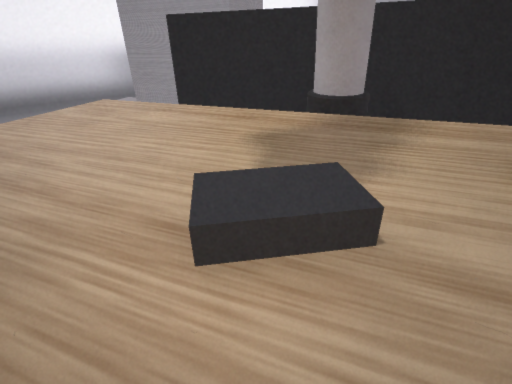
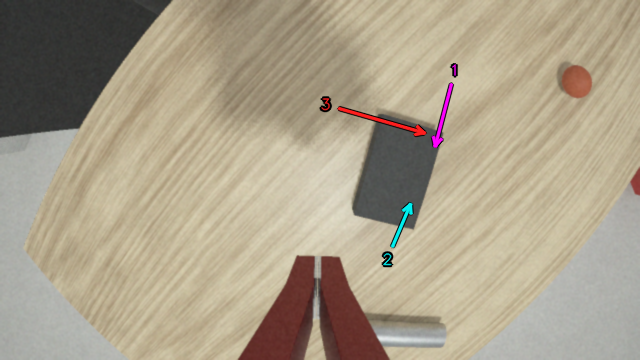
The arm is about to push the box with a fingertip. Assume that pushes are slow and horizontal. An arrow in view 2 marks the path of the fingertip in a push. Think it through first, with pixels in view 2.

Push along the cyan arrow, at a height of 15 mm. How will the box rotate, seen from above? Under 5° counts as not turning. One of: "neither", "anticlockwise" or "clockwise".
Center of mass: (396, 171)
Path: (392, 246) to (410, 204)
Looking along the push, its line passes 23 mm right of the center of mass.
Pushing on the right turns it counterclockwise.
Answer: anticlockwise
